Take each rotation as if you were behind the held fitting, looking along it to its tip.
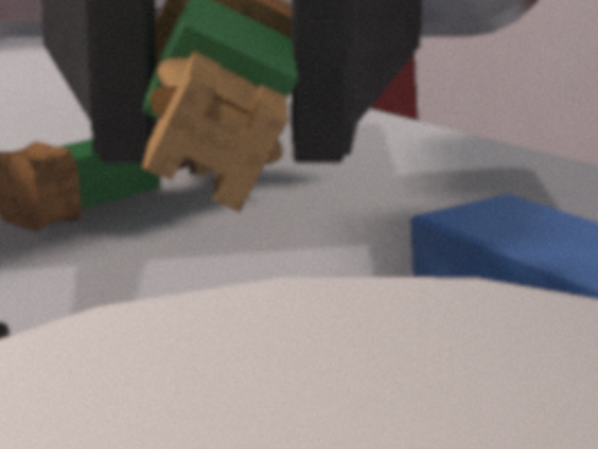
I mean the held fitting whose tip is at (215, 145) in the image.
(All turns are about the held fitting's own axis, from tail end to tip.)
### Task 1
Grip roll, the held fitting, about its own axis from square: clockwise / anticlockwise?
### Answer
Anticlockwise
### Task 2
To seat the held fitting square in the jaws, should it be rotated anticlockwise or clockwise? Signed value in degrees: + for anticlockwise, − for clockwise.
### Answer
-26.5
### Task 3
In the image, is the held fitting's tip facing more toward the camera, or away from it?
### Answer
Toward
